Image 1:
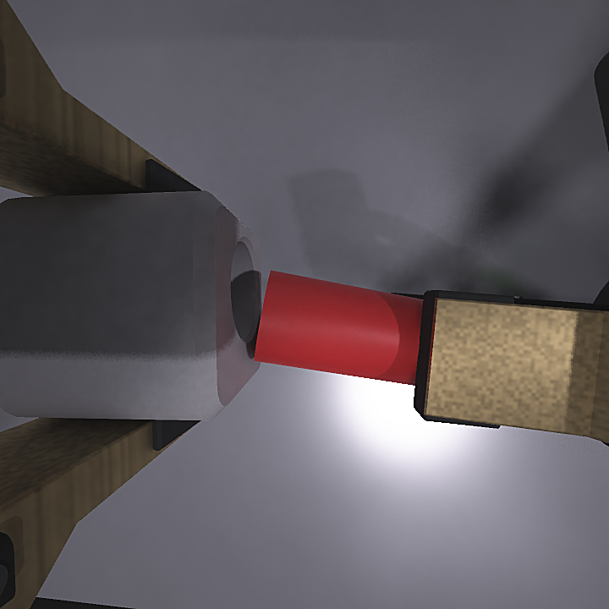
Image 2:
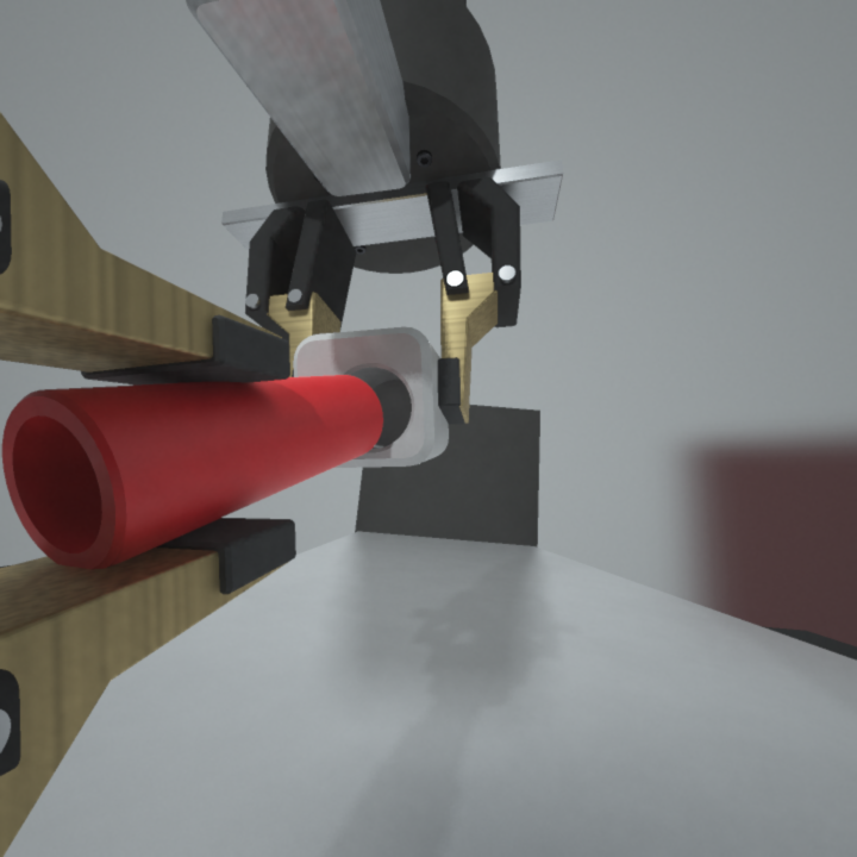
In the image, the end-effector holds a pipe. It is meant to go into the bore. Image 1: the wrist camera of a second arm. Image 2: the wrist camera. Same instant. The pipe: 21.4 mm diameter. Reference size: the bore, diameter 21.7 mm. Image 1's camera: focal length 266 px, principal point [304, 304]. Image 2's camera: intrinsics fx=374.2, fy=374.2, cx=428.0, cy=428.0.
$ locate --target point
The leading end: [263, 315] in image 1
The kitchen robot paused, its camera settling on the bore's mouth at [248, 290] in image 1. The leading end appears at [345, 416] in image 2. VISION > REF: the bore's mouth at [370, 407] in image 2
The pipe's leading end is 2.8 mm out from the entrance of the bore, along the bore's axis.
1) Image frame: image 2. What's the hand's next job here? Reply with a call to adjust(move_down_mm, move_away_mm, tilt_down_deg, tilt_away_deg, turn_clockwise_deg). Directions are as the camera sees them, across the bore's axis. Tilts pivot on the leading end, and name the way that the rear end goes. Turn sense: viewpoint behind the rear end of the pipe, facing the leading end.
adjust(-3.3, -5.2, -12, -9, 0)

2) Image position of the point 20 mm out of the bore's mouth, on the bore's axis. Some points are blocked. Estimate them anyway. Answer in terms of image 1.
[337, 289]

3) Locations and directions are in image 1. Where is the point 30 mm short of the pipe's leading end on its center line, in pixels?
[383, 336]

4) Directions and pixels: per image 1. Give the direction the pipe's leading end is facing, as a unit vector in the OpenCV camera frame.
[-0.98, -0.18, -0.11]

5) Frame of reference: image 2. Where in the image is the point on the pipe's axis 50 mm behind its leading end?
[140, 466]

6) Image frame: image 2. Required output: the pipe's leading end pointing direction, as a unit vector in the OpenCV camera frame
[0.34, -0.16, 0.93]

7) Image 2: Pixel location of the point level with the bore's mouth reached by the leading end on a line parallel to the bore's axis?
[349, 417]

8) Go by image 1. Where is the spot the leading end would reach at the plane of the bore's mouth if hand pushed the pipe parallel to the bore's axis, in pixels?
[251, 315]

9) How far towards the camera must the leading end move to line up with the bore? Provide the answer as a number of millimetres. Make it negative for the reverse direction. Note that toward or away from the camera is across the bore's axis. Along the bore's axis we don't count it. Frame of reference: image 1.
2.3

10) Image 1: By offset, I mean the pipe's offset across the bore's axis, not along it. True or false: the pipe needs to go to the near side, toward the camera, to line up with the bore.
True
